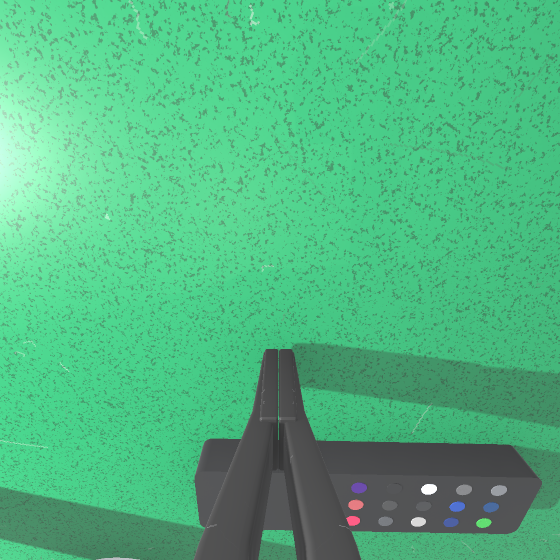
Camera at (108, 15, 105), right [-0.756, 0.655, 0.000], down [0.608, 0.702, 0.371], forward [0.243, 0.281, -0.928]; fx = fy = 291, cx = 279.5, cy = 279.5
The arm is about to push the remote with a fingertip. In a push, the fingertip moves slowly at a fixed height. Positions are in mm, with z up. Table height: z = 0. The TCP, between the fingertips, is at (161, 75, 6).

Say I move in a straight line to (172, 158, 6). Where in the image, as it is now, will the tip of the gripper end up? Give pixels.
(370, 484)

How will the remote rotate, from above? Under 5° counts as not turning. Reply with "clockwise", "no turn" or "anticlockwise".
no turn
